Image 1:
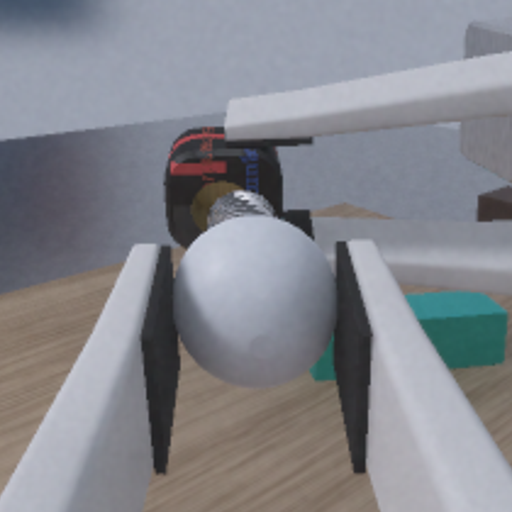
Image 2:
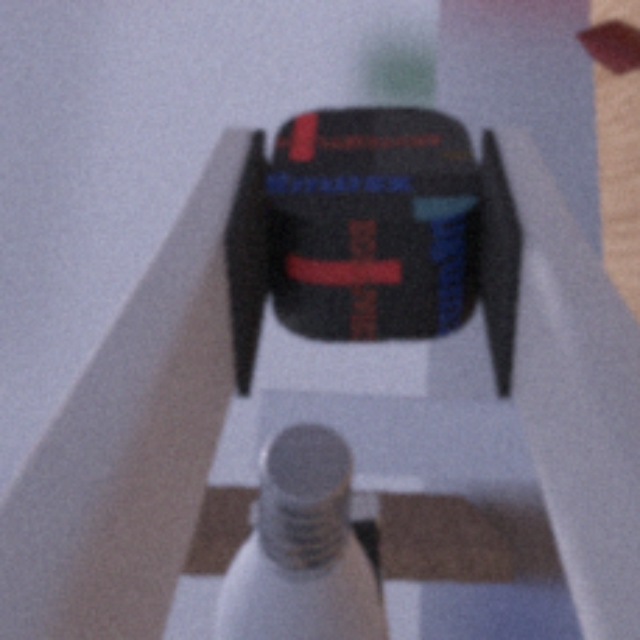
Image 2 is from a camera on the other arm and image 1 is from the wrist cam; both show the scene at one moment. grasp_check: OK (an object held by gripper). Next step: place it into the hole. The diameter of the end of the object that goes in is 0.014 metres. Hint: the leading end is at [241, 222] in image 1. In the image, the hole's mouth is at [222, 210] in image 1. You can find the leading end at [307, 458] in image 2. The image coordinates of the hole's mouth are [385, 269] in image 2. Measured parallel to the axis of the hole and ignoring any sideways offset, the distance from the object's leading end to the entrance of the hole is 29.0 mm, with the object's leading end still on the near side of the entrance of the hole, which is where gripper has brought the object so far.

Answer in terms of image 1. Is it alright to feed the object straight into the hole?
No. Swing the object's rear end 2.6° left and 4.1° away from the camera, pivoting on its leading end. Shift the object 4.1 mm left and 11.5 mm away from the camera. Then guide it straight in.
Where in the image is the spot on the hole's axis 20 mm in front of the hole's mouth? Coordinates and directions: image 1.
[221, 251]
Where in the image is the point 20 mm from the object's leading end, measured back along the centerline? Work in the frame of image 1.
[249, 269]
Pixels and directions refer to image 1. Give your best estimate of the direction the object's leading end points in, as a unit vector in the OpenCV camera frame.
[-0.04, -0.24, 0.97]
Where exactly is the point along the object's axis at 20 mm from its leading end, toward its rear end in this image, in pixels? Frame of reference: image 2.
[301, 566]
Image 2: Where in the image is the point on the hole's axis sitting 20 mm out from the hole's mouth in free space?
[384, 383]
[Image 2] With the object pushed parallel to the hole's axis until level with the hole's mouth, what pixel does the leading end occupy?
[302, 291]
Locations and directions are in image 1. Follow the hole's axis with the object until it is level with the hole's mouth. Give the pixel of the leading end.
[238, 166]
